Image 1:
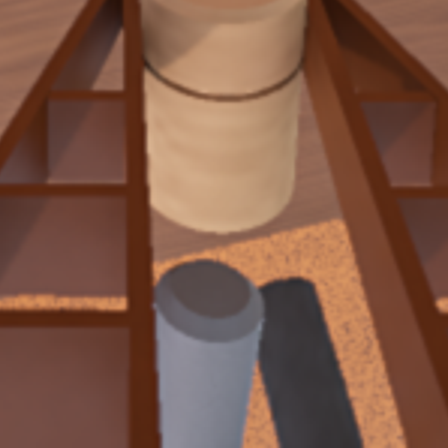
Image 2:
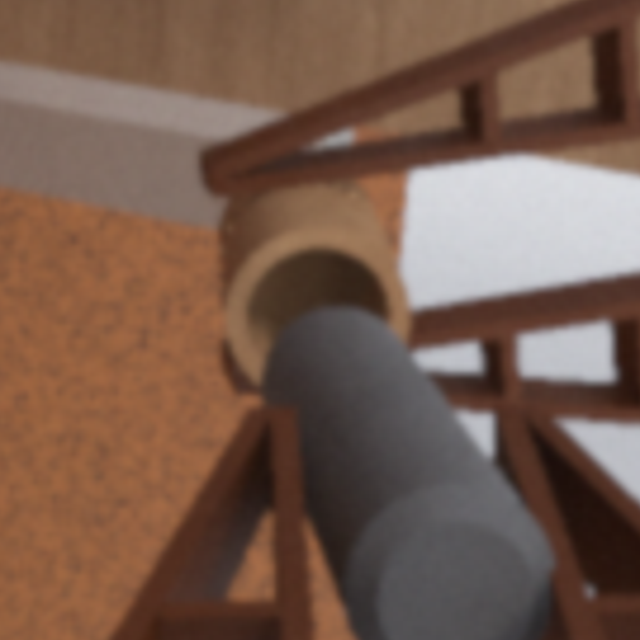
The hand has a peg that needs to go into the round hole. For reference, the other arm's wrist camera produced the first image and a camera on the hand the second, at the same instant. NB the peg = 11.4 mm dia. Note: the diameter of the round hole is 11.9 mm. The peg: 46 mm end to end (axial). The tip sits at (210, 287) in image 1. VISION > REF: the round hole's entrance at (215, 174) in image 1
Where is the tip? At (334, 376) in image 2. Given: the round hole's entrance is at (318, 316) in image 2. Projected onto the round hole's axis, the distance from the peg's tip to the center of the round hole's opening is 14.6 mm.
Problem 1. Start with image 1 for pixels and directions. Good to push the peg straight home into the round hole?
Not yet. Tilt the peg's back end 5° right and 4° to the far side, pivoting on its tip. Then guide it straight in.
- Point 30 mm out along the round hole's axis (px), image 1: (206, 396)
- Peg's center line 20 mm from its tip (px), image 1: (189, 436)
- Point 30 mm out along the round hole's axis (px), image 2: (354, 456)
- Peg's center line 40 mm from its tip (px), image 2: (435, 561)
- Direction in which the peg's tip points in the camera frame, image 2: [-0.10, -0.09, 0.99]
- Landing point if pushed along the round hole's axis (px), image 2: (318, 315)
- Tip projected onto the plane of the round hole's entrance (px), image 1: (215, 174)
